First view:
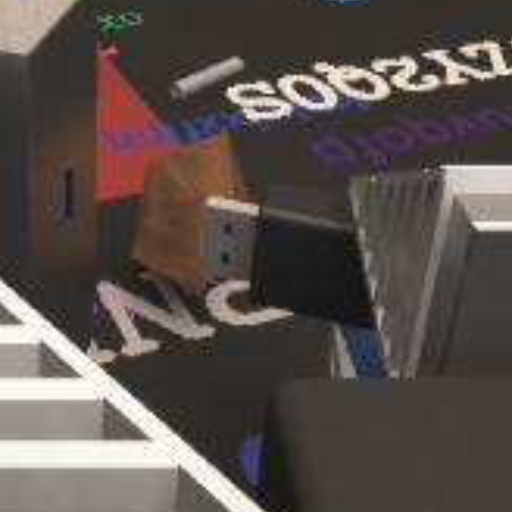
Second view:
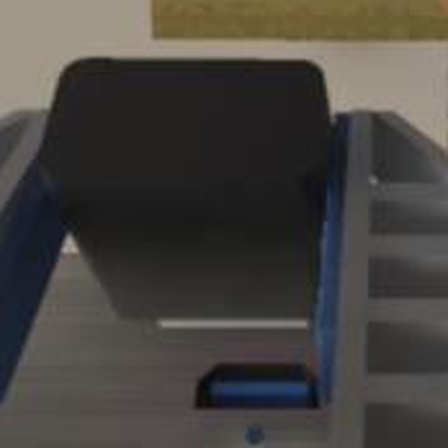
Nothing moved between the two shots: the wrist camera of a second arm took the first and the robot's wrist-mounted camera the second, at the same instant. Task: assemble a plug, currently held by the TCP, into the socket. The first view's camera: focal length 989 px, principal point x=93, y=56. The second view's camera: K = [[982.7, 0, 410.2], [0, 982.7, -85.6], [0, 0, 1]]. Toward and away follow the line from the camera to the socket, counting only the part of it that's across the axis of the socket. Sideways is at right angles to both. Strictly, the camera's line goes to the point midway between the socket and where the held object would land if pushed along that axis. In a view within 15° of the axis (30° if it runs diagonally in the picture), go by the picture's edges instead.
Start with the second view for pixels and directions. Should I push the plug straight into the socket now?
Yes. It's lined up and straight, so slide it straight in.
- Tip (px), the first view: x=205, y=231
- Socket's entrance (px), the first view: x=68, y=203
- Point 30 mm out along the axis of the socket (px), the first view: x=235, y=237
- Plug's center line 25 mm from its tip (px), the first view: x=354, y=262
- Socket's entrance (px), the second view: x=259, y=385
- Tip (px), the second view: x=237, y=304
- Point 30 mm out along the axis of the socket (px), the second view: x=231, y=284
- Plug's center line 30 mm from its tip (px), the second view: x=197, y=155
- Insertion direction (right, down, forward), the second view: [-0.03, 0.67, 0.74]
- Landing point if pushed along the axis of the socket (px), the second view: x=259, y=384
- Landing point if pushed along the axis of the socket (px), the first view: x=68, y=202

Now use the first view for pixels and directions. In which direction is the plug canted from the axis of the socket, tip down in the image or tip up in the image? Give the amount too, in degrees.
0°
